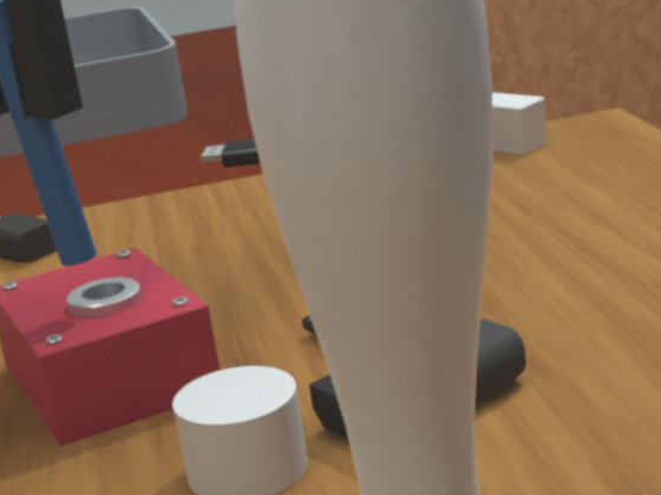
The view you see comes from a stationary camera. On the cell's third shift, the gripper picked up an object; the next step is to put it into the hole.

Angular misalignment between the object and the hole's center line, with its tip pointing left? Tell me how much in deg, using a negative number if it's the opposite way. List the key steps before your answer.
Tip at (79, 258)
50 mm back along its center line: (17, 72)
If it were straight, that would be at (37, 68)
The difference has a component of 21.0 px left
At about 4.19 px/mm, that's 21.0 / 4.19 = 5.0 mm
Its tail end leans asin(5.0 / 50) = 6° that way, so its tip points right
Answer: -6

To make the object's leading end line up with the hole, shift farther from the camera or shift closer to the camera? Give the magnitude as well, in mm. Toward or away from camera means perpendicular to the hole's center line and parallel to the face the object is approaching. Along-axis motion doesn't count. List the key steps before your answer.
Tip at (79, 258), hole at (103, 291)
Gap along the axis ≈ 11.6 mm
Pushed straight in, it lands at (88, 299)
Its miss has a component of 5.6 px closer to the camera
Scale that way ≈ 1.32 px/mm
Offset = 5.6 / 1.32 = 4.2 mm
Answer: farther, 4.2 mm

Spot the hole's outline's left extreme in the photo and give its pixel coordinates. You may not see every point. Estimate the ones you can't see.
(81, 295)

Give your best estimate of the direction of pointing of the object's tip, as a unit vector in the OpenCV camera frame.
[0.23, 0.90, 0.36]

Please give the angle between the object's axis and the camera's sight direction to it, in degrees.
73°

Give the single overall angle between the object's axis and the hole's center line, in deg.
6°
